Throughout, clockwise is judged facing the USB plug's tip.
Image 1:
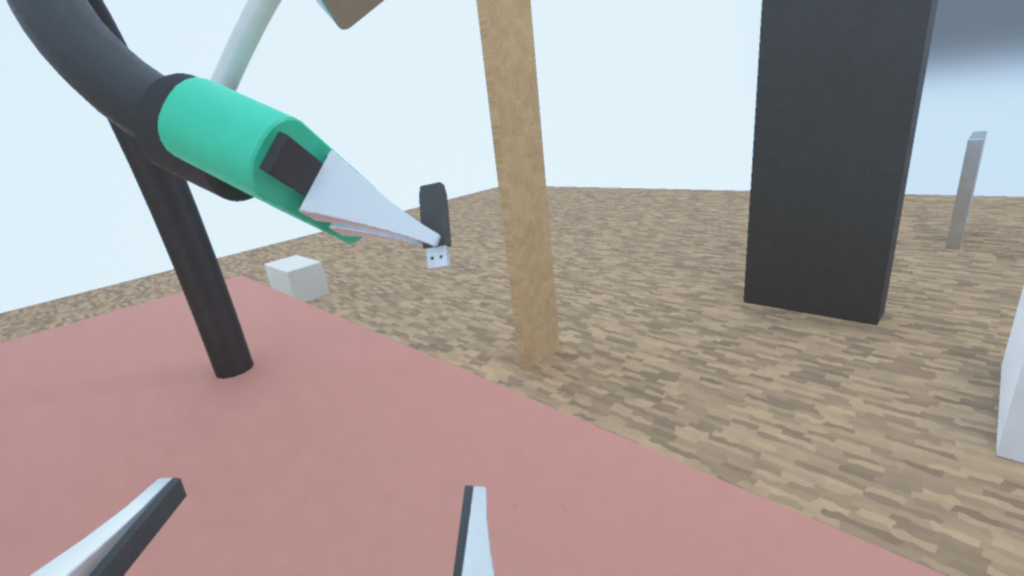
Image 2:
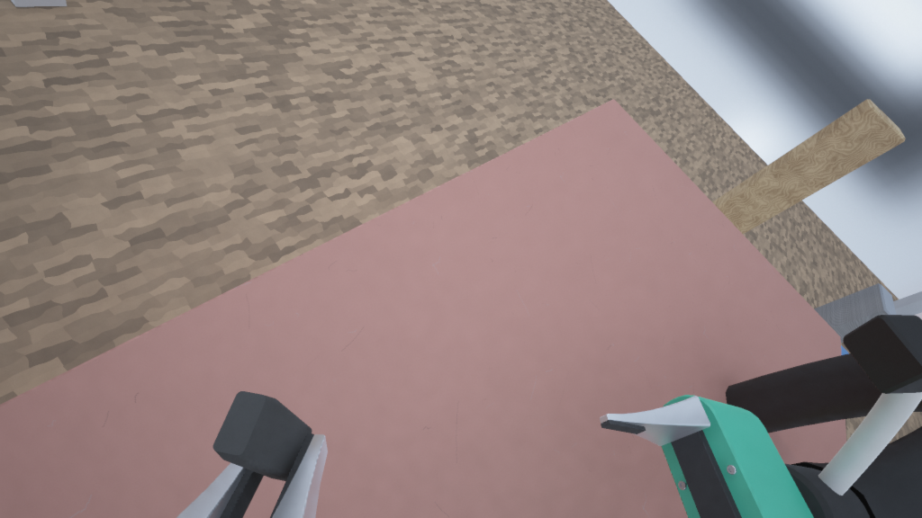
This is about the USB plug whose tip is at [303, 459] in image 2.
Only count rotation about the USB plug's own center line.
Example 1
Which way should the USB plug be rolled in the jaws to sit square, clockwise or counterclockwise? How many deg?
9° clockwise
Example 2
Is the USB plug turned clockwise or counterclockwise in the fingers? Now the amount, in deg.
9° counterclockwise
